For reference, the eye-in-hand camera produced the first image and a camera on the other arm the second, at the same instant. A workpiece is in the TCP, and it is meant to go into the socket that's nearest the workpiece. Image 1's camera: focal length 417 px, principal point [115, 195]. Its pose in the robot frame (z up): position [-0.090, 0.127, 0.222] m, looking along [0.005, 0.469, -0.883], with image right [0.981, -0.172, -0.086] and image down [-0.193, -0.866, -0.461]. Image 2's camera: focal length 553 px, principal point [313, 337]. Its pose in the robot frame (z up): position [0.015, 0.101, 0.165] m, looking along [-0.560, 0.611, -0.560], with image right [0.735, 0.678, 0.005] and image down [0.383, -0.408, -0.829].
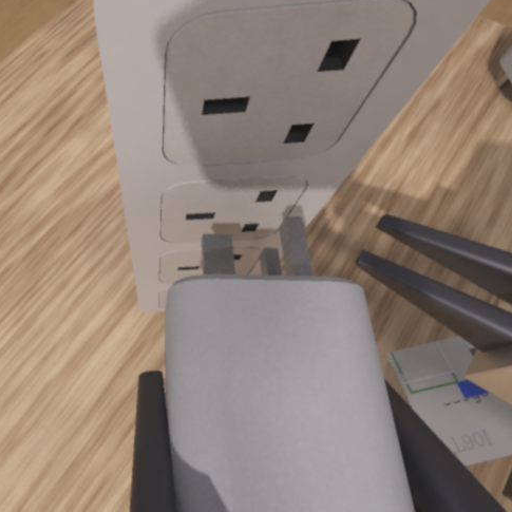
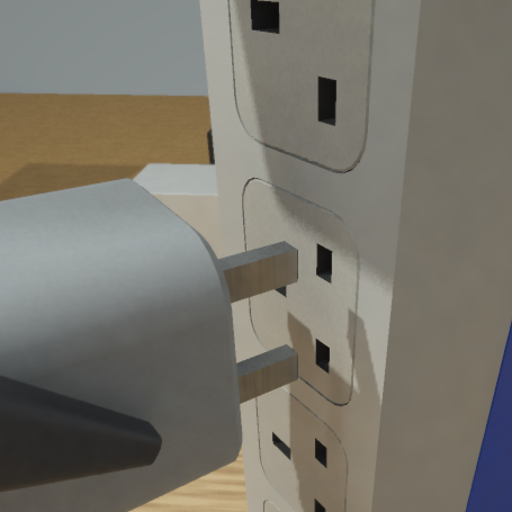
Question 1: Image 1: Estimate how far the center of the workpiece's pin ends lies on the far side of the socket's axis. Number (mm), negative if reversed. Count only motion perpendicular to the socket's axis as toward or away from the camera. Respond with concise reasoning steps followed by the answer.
Image 1: tip at [243, 236], socket at [225, 215]
Image 2: tip at [267, 292], socket at [295, 294]
Let g be the gap along the axis, d the offset away from image 1's camera, and s the offset to the right in image 1
s ≈ 4.0 mm
In image 1 it looks 6.6 mm out along the axis: 0.92 g + 0.4 d - 0.01 s = 6.6
In image 2 it looks -2.2 mm across the axis (down is positive): 0.92 d + 0.38 s = -2.2
Solving: g = 9.0 mm, d = -4.0 mm
So: -4.0
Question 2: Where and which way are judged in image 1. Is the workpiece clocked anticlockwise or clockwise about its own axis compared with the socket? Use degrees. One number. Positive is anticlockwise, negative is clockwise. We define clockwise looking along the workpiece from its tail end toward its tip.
-1
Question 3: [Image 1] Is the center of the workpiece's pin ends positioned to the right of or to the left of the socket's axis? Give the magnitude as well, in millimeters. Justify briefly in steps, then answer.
Tip at [243, 236], socket at [225, 215]
Gap along the axis ≈ 9.0 mm
Pushed straight in, it lands at [238, 207]
Its miss has a component of 13.9 px to the right
Scale that way ≈ 3.51 px/mm
Offset = 13.9 / 3.51 = 4.0 mm
So: Right, 4.0 mm
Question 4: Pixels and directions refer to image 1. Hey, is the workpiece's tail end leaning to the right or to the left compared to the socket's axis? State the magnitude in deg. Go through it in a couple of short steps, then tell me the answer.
Tip at [243, 236]
50 mm back along its center line: [264, 443]
If it were straight, that would be at [279, 443]
The difference has a component of 15.0 px to the left
At about 4.68 px/mm, that's 15.0 / 4.68 = 3.2 mm
Its tail end leans asin(3.2 / 50) = 4° that way, so its tip points to the right
So: Left, 4°
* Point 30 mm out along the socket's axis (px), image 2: [166, 343]
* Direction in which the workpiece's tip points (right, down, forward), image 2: [0.82, -0.32, 0.47]
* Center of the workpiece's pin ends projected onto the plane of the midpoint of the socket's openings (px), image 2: [303, 279]
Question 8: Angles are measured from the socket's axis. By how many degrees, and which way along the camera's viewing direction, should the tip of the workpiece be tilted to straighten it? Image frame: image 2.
3° away from the camera
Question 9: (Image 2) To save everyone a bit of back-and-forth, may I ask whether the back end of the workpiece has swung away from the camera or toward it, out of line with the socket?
Away
